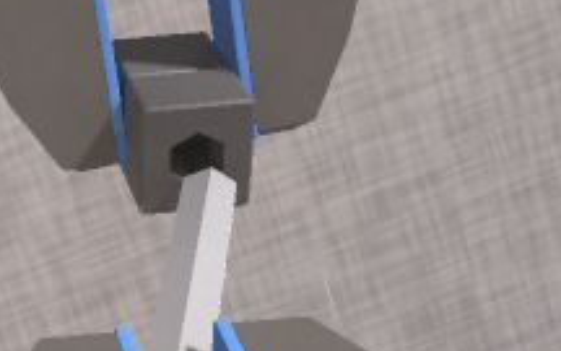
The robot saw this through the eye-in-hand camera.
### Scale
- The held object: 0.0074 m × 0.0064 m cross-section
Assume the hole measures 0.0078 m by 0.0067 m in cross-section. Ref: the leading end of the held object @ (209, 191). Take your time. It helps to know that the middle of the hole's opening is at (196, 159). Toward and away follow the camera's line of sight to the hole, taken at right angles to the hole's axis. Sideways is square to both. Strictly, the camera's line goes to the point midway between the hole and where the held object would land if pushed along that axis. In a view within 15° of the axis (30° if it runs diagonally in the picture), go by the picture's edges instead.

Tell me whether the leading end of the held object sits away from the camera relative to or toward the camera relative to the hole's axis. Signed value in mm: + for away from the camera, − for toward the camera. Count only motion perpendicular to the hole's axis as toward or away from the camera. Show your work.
Tip at (209, 191), hole at (196, 159)
Gap along the axis ≈ 1.5 mm
Pushed straight in, it lands at (206, 185)
Its miss has a component of 27.3 px away from the camera
Scale that way ≈ 6.72 px/mm
Offset = 27.3 / 6.72 = 4.1 mm
Answer: +4.1

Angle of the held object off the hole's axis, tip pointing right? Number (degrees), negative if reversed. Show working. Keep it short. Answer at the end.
Tip at (209, 191)
30 mm back along its center line: (184, 330)
If it were straight, that would be at (283, 328)
The difference has a component of 88.2 px left
At about 9.68 px/mm, that's 88.2 / 9.68 = 9.1 mm
Its rear end leans asin(9.1 / 30) = 18° that way, so its tip points right
Answer: +18
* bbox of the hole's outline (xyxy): [169, 133, 224, 185]
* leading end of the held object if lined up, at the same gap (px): (199, 165)
